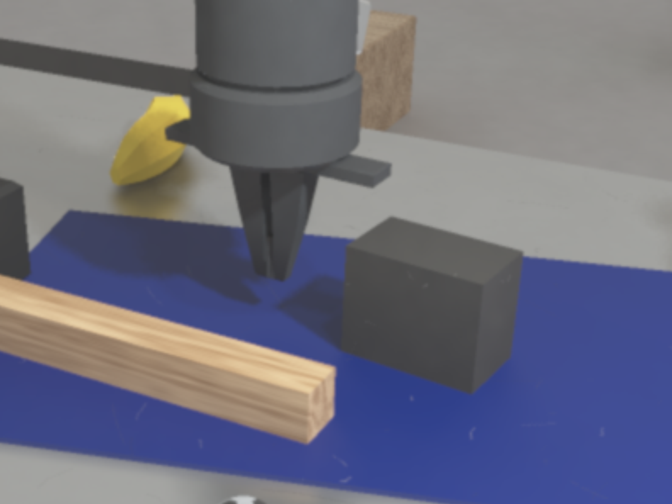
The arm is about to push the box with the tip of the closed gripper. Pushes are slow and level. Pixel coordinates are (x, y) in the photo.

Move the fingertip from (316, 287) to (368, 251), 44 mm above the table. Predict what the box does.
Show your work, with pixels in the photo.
In the photo, it goes mostly right.
The center of mass is at (430, 302). Projected to the push's height, it's at (433, 260).
The push's line passes above the center of mass.
Pushing right, above the center of mass, turns it clockwise.
Answer: It slides, and turns clockwise by about 15° (seen from above).
